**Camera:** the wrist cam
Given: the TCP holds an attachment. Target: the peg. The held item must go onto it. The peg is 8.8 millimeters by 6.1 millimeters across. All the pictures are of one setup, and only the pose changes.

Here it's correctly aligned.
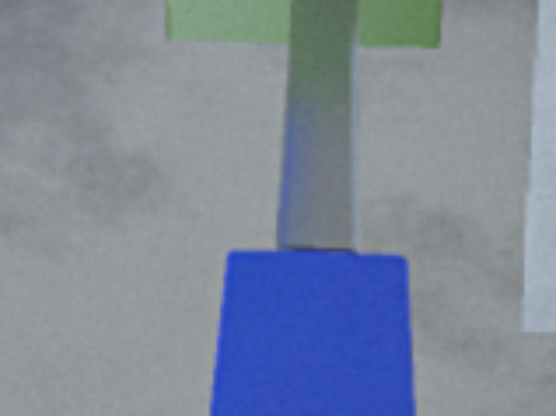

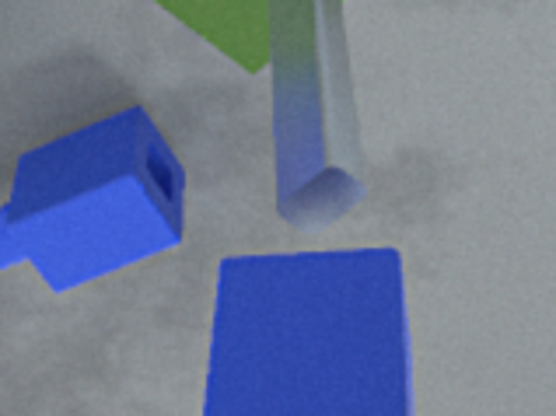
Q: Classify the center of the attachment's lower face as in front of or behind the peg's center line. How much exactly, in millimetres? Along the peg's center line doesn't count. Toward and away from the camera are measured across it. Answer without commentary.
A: 4.0 mm behind

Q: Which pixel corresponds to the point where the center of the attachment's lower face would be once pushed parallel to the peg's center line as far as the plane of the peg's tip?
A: (311, 230)

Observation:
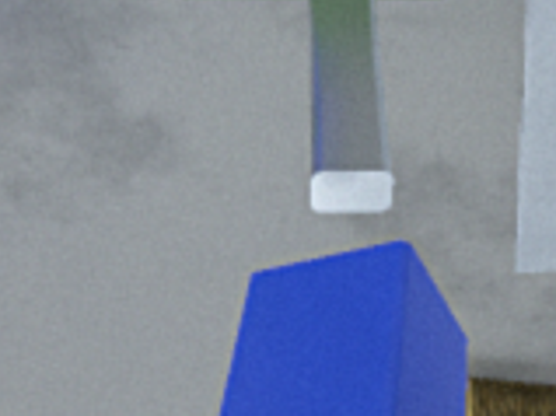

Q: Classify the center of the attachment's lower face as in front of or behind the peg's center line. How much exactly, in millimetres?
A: 0.0 mm

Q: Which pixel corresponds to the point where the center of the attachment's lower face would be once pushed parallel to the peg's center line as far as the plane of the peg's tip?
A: (352, 191)

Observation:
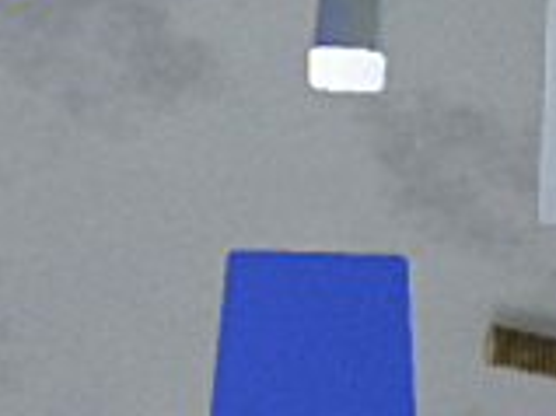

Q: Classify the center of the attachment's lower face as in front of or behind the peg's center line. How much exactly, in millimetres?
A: 2.3 mm behind

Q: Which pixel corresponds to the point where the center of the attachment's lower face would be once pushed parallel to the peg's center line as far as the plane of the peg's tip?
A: (334, 83)

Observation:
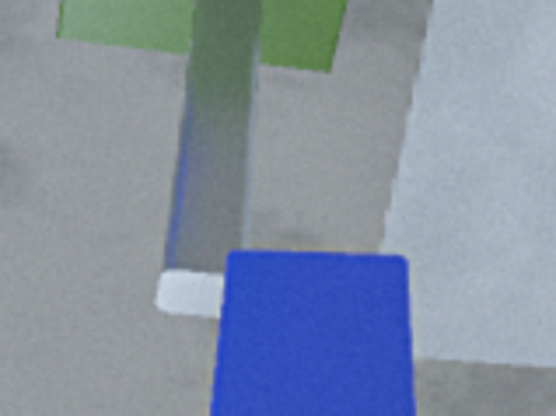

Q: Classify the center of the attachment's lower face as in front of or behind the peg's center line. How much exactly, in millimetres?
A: 1.6 mm in front

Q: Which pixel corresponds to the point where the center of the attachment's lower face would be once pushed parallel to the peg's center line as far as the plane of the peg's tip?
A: (316, 285)

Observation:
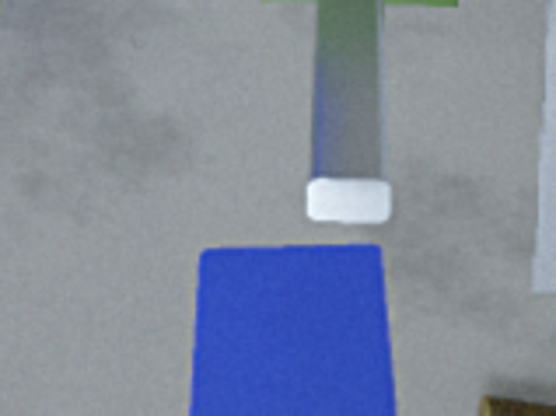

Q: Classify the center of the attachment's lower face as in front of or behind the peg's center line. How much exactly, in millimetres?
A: 0.1 mm in front

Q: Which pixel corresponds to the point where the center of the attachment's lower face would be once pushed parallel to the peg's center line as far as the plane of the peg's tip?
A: (295, 198)

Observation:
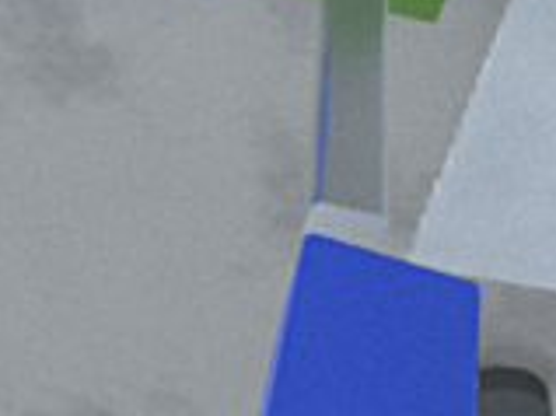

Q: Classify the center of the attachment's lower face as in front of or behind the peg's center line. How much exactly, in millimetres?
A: 6.5 mm in front

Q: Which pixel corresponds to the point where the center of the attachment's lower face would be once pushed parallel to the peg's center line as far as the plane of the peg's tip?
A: (378, 189)

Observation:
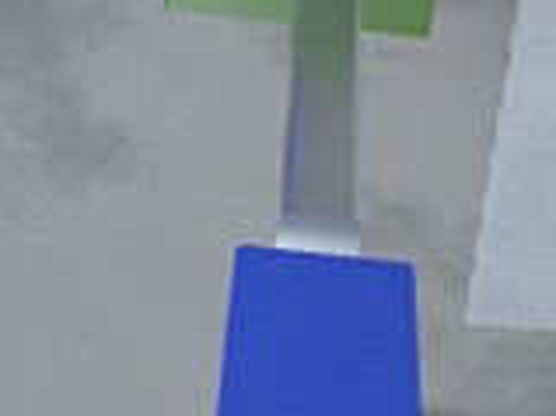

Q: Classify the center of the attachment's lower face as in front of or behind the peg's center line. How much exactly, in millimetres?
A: 0.0 mm

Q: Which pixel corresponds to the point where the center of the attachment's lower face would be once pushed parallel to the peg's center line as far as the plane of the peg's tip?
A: (319, 236)
